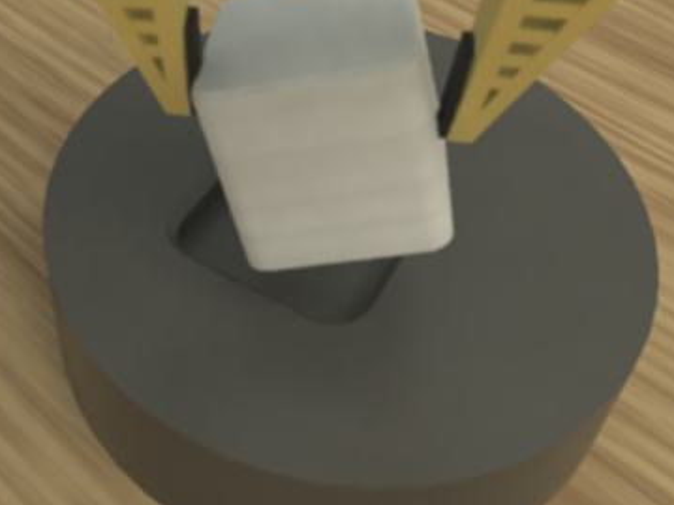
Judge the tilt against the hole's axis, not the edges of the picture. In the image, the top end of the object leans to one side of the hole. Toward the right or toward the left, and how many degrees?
Toward the left, 18°
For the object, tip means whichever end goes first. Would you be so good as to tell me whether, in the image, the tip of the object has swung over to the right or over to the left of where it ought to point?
It has swung 18° over to the right.
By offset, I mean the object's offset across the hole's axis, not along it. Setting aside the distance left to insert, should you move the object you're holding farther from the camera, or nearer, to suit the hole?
Farther
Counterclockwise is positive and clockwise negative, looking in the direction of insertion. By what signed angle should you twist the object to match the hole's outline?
-25°
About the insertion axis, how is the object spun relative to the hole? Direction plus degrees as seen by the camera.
CCW 25°
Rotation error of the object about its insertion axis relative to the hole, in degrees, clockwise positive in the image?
-25
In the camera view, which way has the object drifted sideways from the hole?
To the right
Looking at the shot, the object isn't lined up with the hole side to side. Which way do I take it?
Left
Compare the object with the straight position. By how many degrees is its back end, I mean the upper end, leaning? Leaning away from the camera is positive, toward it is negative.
+8°
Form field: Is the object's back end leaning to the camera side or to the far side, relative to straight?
The back end leans 8° to the far side.
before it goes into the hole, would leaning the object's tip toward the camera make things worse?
yes
